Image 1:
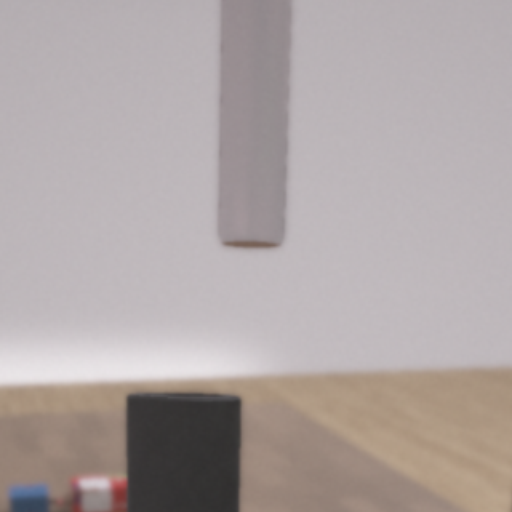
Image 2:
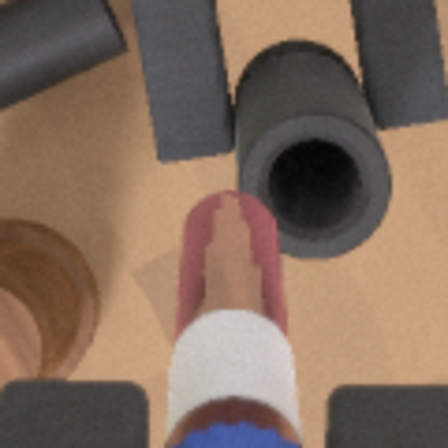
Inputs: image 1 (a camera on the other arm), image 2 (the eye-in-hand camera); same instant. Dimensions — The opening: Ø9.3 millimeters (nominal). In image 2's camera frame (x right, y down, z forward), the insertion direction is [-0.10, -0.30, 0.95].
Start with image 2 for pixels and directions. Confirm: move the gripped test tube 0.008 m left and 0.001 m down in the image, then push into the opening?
Not yet. That move goes the wrong way. Move the gripped test tube 0.008 m right and 0.001 m down in the image. Then slide it straight in.

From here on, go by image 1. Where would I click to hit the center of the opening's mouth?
(184, 394)

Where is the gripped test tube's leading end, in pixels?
(251, 245)

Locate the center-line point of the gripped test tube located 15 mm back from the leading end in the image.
(254, 116)

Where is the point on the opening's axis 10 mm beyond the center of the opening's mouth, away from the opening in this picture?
(184, 316)

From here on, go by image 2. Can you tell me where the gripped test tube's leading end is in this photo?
(230, 234)

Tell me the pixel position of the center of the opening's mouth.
(315, 187)

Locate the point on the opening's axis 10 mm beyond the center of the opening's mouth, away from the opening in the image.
(320, 214)

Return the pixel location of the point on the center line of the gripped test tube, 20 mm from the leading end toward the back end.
(231, 304)

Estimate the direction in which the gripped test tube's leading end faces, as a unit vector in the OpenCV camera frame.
[-0.10, -0.29, 0.95]

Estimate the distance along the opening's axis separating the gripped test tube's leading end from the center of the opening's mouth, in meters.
0.019

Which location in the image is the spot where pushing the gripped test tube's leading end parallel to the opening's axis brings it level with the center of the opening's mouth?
(228, 181)

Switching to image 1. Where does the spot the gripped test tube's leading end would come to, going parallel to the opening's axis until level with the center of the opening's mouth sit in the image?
(247, 396)
